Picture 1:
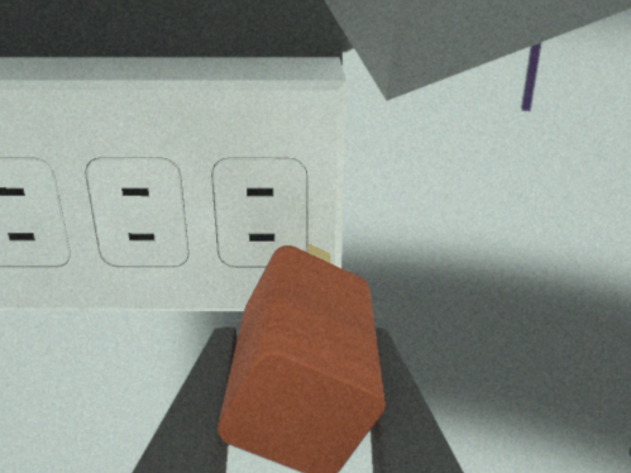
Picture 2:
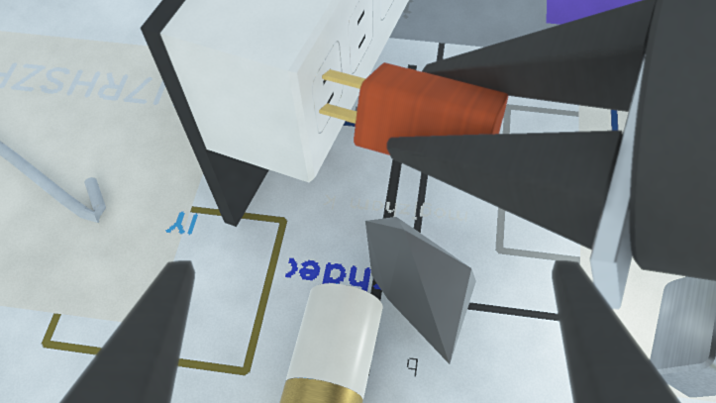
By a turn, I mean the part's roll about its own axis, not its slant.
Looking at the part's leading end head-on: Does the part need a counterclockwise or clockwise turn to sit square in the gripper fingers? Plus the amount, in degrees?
Clockwise, 27°
